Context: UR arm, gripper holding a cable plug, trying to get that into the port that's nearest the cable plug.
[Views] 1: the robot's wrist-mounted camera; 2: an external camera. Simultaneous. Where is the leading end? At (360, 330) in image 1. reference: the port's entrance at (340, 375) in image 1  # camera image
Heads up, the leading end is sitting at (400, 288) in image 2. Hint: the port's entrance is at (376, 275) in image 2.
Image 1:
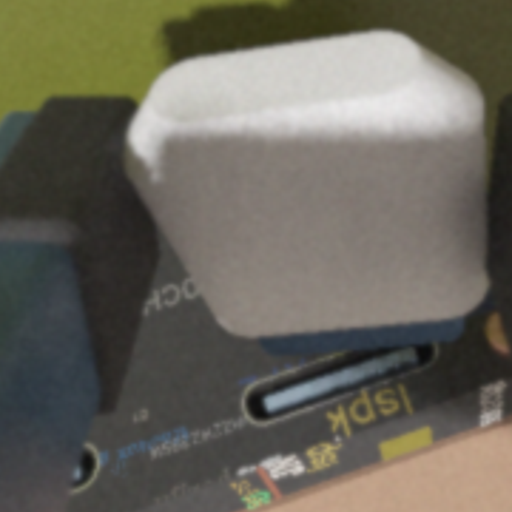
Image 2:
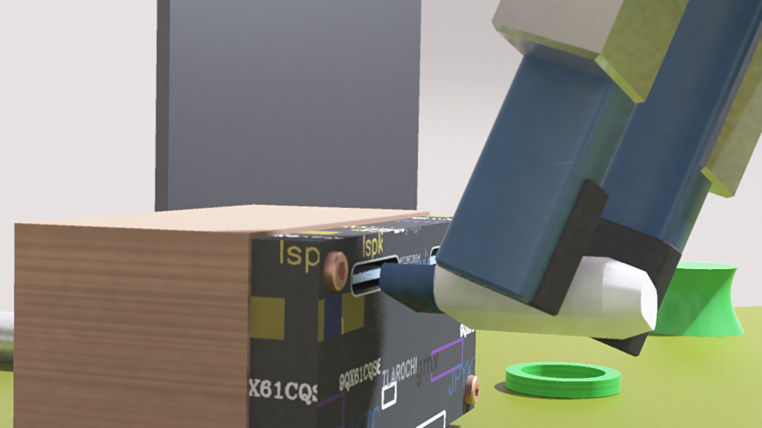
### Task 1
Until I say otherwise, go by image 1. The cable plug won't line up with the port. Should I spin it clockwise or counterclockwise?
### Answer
Spin it 16.0° counterclockwise.

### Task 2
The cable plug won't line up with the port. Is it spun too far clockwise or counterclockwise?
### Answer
It's spun 16.0° too far clockwise.

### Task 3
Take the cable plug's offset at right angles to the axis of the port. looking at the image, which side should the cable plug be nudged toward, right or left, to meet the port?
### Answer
left

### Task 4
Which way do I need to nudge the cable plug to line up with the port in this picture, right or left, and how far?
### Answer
Left, 4.4 mm

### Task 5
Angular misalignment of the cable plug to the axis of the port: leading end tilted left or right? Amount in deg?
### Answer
right, 1.3°

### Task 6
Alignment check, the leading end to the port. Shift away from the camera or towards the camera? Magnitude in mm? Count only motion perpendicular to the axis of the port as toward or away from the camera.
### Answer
towards, 2.0 mm

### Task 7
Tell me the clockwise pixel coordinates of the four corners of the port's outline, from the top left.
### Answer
(241, 389), (425, 325), (440, 361), (250, 427)

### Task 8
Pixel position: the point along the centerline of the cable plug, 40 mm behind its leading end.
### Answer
(298, 130)

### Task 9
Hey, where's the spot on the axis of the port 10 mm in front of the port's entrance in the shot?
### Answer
(328, 342)

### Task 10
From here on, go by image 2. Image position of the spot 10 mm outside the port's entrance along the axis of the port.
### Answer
(425, 277)

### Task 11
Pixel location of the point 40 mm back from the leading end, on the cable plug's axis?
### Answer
(611, 299)

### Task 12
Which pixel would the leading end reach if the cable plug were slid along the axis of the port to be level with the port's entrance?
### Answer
(368, 286)

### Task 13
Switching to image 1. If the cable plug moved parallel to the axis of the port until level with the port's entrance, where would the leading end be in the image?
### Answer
(366, 352)

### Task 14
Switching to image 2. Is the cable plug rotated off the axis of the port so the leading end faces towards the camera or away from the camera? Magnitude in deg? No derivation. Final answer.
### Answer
towards, 1.3°

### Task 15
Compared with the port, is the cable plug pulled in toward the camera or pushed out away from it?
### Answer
Pulled in

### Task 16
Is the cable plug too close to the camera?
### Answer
Yes.

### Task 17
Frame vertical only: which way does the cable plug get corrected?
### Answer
Toward the top

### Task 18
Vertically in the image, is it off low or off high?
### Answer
Low
